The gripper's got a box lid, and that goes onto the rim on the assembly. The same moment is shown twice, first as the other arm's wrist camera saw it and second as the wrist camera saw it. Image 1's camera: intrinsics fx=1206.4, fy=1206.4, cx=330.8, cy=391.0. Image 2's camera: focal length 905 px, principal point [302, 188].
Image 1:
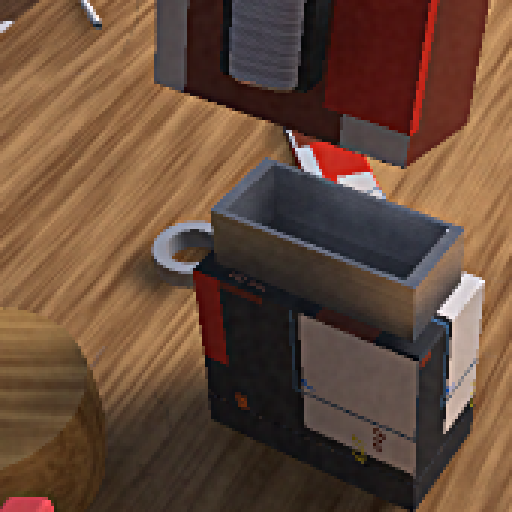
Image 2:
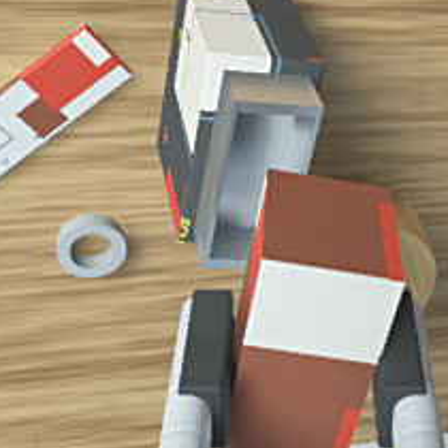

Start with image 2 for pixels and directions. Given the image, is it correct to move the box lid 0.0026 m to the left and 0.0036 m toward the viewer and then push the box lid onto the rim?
No. Swing the box lid's rear end 12° to the right and 6° away from the viewer, pivoting on its leading end. Then make that move, and guide it straight on.
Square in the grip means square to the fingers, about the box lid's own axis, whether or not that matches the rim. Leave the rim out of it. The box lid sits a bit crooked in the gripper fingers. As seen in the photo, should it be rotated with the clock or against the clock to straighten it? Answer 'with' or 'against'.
against
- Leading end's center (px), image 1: [310, 104]
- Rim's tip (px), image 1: [335, 218]
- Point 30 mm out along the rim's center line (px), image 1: [332, 76]
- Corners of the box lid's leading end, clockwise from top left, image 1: [153, 83], [231, 49], [467, 125], [404, 169]
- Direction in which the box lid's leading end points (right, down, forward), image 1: [-0.11, 0.81, 0.58]
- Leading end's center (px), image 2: [303, 277]
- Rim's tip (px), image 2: [259, 191]
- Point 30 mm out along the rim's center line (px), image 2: [291, 283]
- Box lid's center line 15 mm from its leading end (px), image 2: [303, 330]
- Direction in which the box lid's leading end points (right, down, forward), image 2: [0.00, -0.55, 0.84]
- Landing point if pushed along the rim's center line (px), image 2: [275, 199]
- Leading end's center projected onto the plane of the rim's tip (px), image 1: [314, 227]
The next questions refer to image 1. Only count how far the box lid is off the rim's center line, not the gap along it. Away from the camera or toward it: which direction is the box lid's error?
Toward the camera.
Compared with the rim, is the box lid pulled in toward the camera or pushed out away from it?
Pulled in
